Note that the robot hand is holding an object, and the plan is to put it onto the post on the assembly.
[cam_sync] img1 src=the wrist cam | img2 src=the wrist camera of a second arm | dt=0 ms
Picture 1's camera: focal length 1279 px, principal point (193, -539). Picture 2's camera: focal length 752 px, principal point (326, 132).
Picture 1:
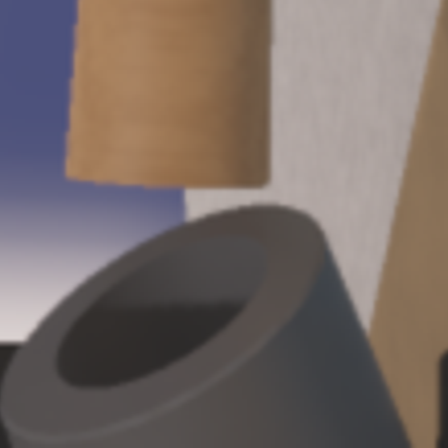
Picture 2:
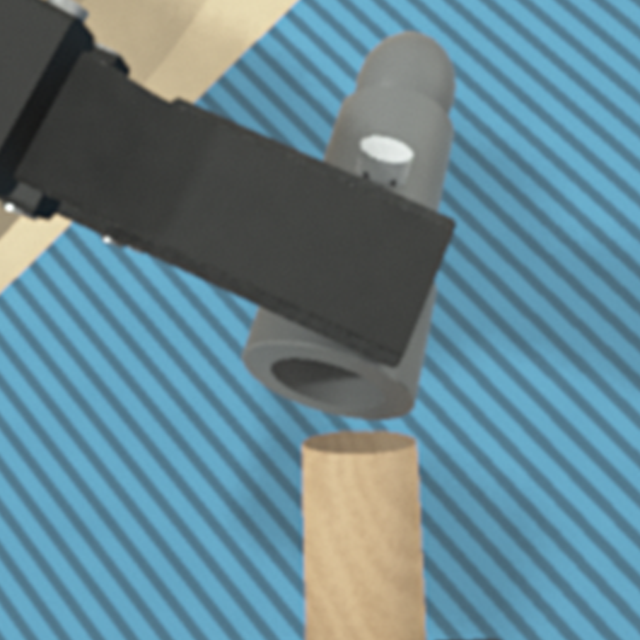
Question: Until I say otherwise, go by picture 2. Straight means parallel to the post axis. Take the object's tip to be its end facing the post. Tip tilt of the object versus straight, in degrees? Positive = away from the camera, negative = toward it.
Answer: -27°
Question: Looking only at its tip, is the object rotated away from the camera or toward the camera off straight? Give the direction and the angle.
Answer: Toward the camera, 27°
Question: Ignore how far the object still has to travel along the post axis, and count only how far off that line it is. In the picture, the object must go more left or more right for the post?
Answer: More right
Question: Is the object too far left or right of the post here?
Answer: left
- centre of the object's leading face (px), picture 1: (162, 306)
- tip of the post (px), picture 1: (167, 180)
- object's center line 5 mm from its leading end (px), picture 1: (191, 380)
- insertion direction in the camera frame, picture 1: [0.04, -0.89, 0.44]
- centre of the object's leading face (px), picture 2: (326, 384)
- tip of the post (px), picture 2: (359, 441)
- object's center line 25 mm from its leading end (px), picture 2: (367, 229)
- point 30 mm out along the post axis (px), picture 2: (351, 215)
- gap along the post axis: 7.4 mm
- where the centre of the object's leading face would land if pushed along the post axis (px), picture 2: (327, 442)
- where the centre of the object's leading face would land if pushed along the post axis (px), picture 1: (168, 184)
